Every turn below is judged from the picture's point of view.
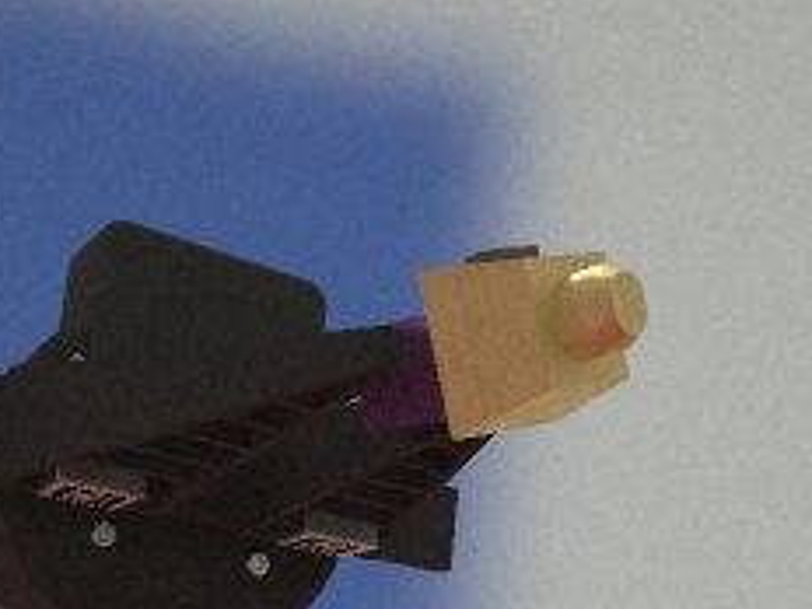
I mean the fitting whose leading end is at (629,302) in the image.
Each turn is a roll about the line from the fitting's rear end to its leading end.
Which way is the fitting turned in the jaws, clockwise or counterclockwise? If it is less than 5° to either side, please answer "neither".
Counterclockwise

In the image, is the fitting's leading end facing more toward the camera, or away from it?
Toward

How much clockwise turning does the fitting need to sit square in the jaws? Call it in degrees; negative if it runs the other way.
22.4
